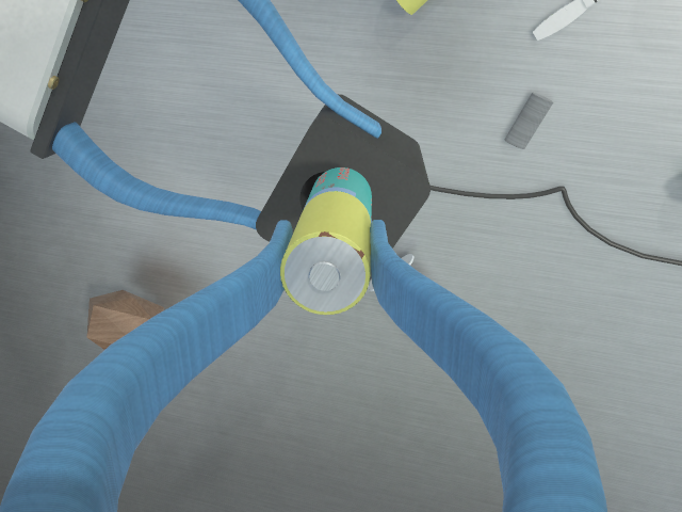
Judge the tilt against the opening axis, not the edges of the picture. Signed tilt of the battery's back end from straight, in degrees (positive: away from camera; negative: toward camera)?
-2°

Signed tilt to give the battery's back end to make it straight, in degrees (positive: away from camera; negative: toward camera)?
+2°

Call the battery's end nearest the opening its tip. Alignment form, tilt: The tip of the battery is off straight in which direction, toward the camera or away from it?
The tip is off straight by 2° away from the camera.

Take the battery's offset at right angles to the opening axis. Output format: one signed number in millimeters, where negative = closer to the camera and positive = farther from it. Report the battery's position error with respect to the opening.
-6.1

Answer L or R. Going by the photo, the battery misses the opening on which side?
R

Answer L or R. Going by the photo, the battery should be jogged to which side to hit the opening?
L

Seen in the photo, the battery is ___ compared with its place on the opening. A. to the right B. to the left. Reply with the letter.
A
